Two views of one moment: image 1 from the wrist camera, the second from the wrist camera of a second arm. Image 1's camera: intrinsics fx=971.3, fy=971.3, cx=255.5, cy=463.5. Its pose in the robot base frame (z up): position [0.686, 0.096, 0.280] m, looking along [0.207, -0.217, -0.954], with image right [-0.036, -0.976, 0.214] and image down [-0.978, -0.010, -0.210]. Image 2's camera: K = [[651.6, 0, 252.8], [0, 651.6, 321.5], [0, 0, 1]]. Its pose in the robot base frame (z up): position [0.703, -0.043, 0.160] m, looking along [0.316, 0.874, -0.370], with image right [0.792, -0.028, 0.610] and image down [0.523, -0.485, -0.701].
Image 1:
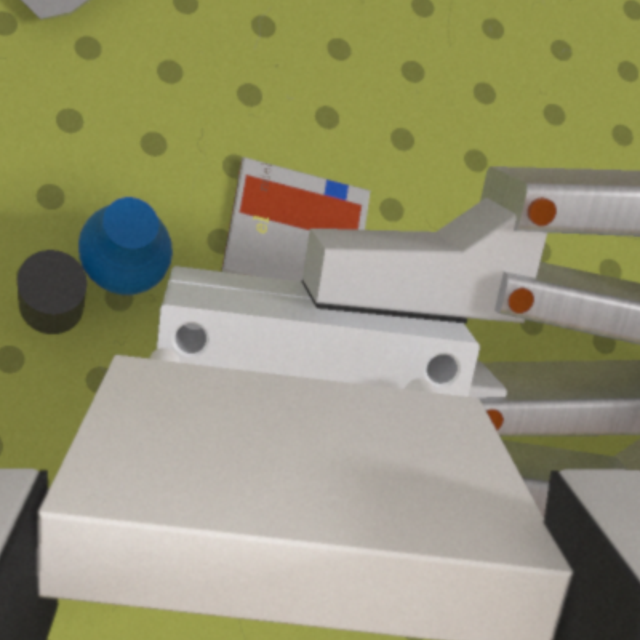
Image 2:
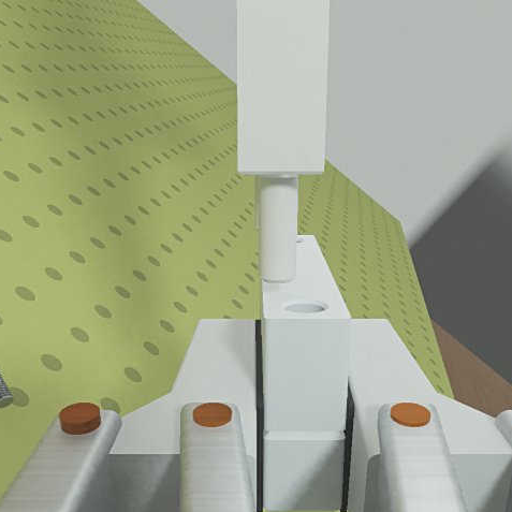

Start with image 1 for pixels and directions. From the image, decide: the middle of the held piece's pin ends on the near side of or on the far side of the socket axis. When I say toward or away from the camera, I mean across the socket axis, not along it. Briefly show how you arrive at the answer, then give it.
Image 1: leading end at (292, 376), socket at (317, 354)
Image 2: leading end at (271, 250), socket at (294, 266)
Let g be the gap along the axis, d the offset away from image 1's camera, and s the offset to the right in image 1
s ≈ -4.8 mm
In image 1 it looks 2.5 mm out along the axis: 0.32 g + 0.95 d + 0.04 s = 2.5
In image 2 it looks 2.5 mm out along the axis: 0.97 g - 0.09 d - 0.22 s = 2.5
Solving: g = 1.7 mm, d = 2.3 mm
Answer: Far side
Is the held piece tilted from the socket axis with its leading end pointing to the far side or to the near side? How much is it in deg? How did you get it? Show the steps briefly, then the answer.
If it were straight, the held piece would be seen about 20° from end-on
It's seen about 19° from end-on
Its back end leans 20 - 19 = 1° to the near side, so its leading end points to the far side
Answer: Far side, 1 degree
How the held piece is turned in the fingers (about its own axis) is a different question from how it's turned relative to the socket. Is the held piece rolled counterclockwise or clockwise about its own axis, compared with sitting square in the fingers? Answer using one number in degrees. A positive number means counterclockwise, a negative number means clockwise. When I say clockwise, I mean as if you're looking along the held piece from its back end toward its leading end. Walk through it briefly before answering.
Across its leading end, its midline runs from (150, 359) to (432, 392)
Square in the fingers, that would run from (150, 374) to (434, 378)
So it's rolled about 6° clockwise
Answer: -6
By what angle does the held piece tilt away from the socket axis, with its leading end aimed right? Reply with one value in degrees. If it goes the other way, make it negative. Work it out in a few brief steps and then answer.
Leading end at (292, 376)
50 mm back along its center line: (298, 515)
If it were straight, that would be at (311, 517)
The difference has a component of 12.3 px left
At about 8.44 px/mm, that's 12.3 / 8.44 = 1.5 mm
Its back end leans asin(1.5 / 50) = 2° that way, so its leading end points right
Answer: 2
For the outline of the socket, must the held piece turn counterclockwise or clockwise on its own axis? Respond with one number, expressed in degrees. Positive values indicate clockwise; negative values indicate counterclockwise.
1
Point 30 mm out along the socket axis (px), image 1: (332, 423)
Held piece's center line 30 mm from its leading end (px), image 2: (272, 53)
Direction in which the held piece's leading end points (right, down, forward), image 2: [0.00, 0.96, 0.29]
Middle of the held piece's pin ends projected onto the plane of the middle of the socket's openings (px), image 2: (271, 261)
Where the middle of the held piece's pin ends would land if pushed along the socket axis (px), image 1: (291, 372)
